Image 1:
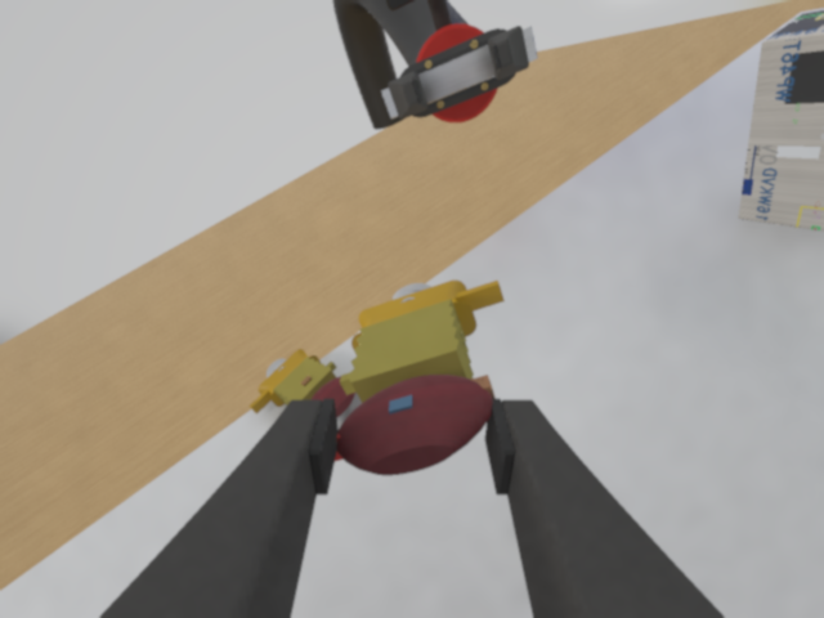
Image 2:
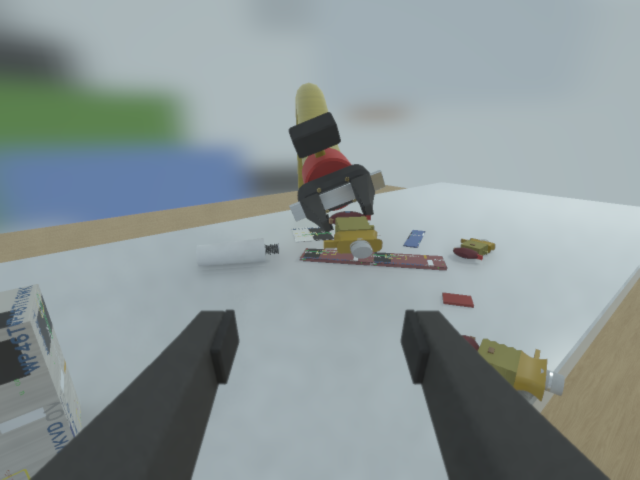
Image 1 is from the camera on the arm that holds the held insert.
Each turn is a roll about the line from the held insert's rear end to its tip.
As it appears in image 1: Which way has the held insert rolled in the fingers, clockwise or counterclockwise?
counterclockwise
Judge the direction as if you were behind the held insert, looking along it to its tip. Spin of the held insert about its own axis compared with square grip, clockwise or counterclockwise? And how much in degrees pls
counterclockwise, 20°
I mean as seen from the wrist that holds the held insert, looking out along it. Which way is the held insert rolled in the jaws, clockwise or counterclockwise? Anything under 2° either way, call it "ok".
counterclockwise
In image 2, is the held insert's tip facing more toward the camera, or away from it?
toward
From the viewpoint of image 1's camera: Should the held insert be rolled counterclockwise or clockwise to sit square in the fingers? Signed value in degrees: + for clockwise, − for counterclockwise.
20
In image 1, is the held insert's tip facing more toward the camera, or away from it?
away
